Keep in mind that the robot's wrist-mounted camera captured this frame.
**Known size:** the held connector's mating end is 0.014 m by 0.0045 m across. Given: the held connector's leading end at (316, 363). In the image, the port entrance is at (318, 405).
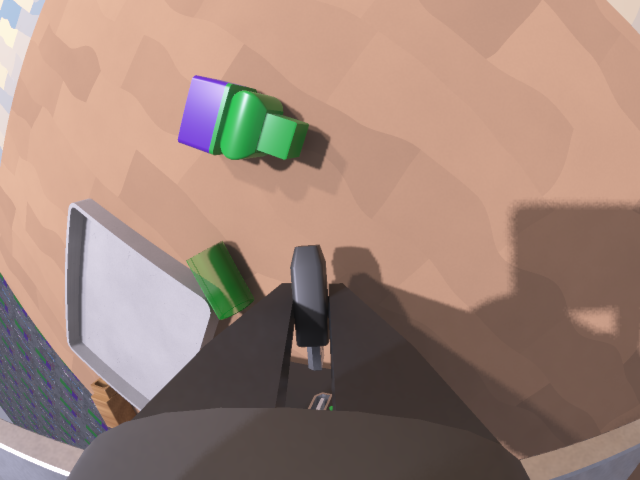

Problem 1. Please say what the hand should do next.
Tilt the held connector's tail end 4° right and 16° toward the camera, pivoting on its leading end. Twist it 14° clockwise, as seen from its tail end. Shift the held connector 0.6 mm right and 1.8 mm away from the camera. Then push it straight in.
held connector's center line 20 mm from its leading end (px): (312, 306)
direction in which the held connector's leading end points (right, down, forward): [0.07, 1.00, 0.01]
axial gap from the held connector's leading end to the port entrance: 22.2 mm
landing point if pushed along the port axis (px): (316, 409)
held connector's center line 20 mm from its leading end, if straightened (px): (316, 312)
